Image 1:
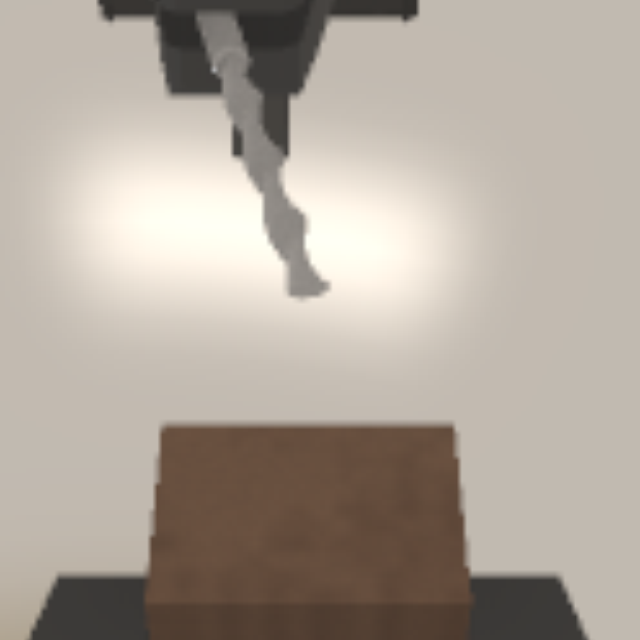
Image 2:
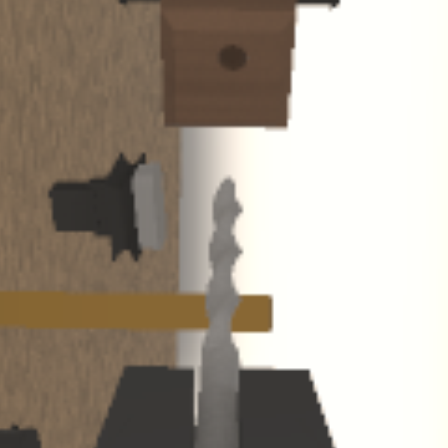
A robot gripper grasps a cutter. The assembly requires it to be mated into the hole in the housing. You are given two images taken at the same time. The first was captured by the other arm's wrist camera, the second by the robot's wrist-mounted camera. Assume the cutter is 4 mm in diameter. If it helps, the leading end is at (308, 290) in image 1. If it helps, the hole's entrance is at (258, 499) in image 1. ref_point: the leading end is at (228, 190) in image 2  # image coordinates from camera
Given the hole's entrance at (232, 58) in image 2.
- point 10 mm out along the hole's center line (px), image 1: (261, 407)
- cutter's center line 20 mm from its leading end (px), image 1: (262, 155)
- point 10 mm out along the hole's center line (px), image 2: (232, 100)
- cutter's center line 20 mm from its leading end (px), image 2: (224, 274)
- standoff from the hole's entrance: 24.3 mm
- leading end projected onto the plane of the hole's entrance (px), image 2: (229, 80)
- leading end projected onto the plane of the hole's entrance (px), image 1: (308, 496)
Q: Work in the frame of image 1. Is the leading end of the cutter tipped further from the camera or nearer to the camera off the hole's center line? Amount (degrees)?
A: 1 degree further
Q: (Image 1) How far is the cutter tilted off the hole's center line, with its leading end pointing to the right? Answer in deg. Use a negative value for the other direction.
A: 13
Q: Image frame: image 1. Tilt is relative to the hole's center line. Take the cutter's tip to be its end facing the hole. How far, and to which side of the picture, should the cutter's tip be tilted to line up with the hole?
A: 13° to the left
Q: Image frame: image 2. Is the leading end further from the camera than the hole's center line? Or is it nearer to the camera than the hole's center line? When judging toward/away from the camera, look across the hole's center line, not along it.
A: further
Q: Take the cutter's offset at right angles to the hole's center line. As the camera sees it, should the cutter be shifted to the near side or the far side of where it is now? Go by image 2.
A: the near side
